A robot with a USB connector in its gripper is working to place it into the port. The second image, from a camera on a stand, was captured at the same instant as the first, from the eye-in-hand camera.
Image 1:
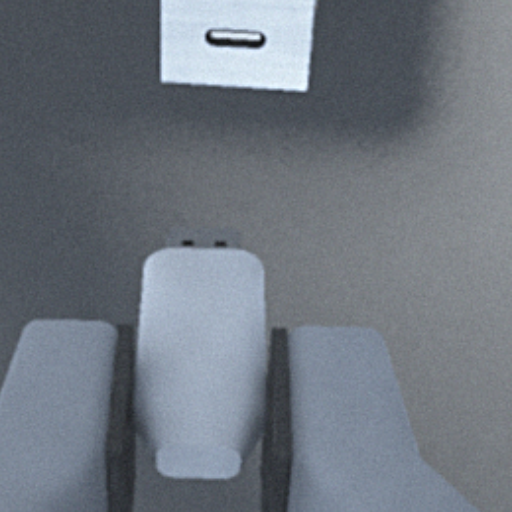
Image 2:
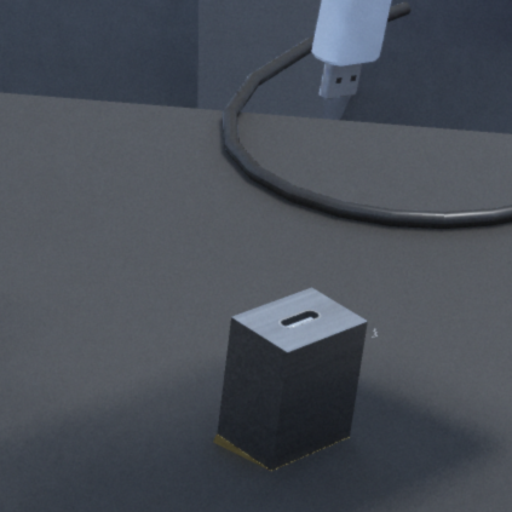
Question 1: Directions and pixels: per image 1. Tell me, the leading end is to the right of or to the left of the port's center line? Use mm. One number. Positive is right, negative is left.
1
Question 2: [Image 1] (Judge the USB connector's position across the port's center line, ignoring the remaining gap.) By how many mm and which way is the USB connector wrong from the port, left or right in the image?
1 mm right
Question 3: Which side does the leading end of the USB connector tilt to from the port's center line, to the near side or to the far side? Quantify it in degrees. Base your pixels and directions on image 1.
1 deg to the far side
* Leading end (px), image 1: (204, 235)
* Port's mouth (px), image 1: (235, 38)
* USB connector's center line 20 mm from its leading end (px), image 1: (201, 350)
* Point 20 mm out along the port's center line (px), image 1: (219, 115)
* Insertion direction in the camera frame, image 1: [0.17, -0.68, 0.72]
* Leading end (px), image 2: (337, 94)
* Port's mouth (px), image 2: (299, 319)
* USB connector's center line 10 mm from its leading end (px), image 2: (348, 40)
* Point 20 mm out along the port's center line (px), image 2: (313, 222)
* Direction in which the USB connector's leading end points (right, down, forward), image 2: [-0.19, 0.88, 0.43]
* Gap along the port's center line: 45 mm
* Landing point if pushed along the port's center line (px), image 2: (305, 318)
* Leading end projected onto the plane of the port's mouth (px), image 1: (242, 42)
